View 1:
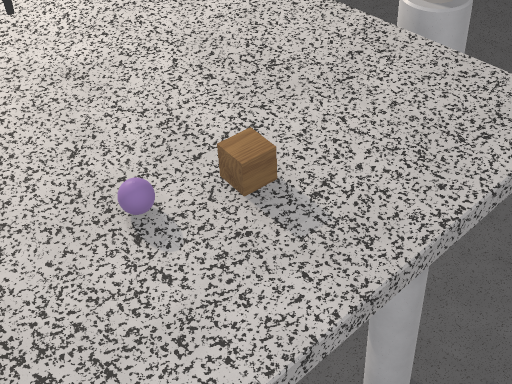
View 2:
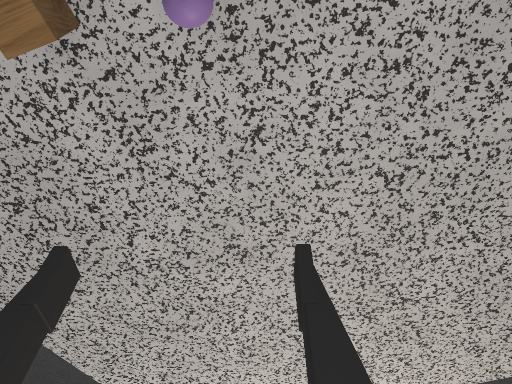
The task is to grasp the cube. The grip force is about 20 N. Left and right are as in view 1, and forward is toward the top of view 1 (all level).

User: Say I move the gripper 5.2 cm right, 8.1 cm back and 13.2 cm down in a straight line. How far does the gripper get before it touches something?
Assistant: All the way
